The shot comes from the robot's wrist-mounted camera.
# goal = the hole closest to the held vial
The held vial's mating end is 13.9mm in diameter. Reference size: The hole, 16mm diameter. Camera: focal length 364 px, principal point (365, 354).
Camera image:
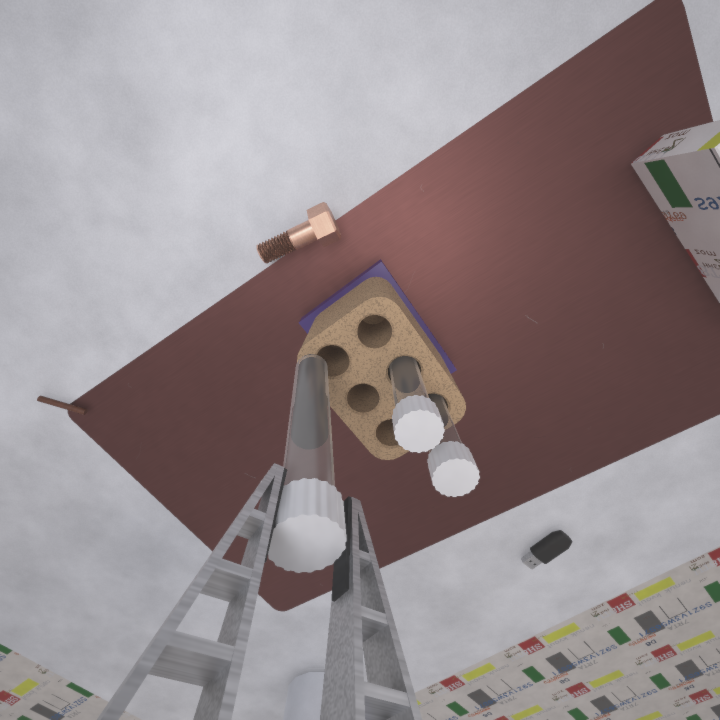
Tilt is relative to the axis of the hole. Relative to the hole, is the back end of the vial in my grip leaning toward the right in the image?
Yes
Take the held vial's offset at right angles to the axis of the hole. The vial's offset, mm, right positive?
-8 mm
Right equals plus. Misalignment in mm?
-8 mm
